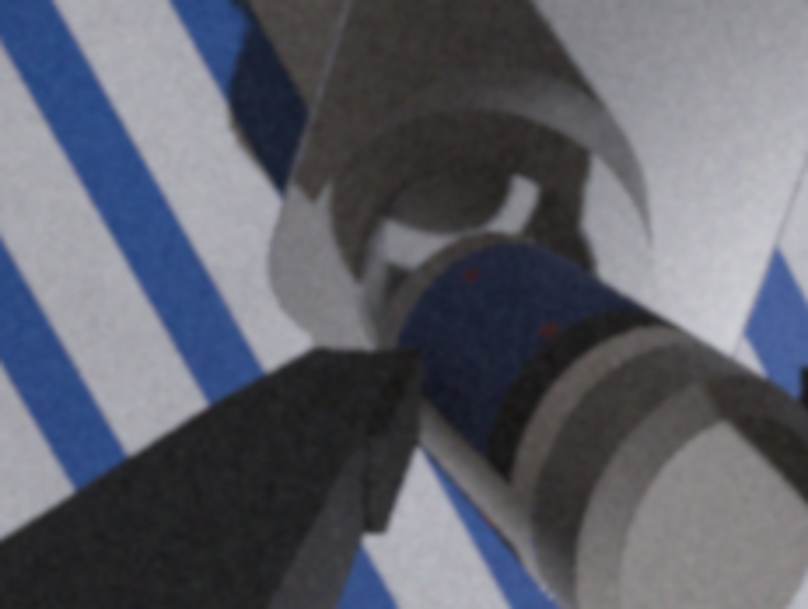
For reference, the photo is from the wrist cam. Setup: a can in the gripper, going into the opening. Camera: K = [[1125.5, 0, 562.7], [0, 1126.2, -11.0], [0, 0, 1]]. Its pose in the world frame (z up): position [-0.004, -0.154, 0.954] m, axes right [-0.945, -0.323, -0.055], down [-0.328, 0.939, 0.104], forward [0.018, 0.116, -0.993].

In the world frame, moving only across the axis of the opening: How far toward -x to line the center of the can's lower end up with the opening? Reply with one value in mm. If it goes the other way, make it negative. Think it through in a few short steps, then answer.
Move to the right ≈ -1.2 mm, along [-1.00, 0.00, 0.00]
Move away from the viewer ≈ -2.3 mm, along [0.00, 1.00, 0.00]
x: -1.2 × -1.0 + -2.3 × 0.0 = 1.2 mm
Answer: -1.2
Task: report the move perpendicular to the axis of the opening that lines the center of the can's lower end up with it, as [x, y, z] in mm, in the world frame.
[1.2, -2.3, 0.0]
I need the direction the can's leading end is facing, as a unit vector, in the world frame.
[0.52, 0.18, -0.84]
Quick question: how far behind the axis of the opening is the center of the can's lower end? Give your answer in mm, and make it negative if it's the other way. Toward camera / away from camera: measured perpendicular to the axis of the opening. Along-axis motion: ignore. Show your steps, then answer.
Leading end at (471, 332), opening at (475, 284)
Gap along the axis ≈ 5.7 mm
Pushed straight in, it lands at (479, 309)
Its miss has a component of 22.3 px away from the viewer
Scale that way ≈ 9.57 px/mm
Offset = 22.3 / 9.57 = 2.3 mm
Answer: 2.3
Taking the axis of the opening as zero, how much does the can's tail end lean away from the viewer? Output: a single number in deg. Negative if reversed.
-12
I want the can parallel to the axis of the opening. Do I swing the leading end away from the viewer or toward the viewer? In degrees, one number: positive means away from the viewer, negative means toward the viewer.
-12
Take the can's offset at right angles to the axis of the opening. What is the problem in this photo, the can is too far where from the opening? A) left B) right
B
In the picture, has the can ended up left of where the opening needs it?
No
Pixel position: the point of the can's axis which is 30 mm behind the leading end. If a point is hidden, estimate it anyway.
(649, 477)
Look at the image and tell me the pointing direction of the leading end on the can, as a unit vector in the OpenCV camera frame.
[-0.50, -0.09, 0.86]
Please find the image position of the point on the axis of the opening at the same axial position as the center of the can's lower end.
(467, 306)
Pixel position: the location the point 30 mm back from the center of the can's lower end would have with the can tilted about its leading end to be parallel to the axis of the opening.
(412, 509)
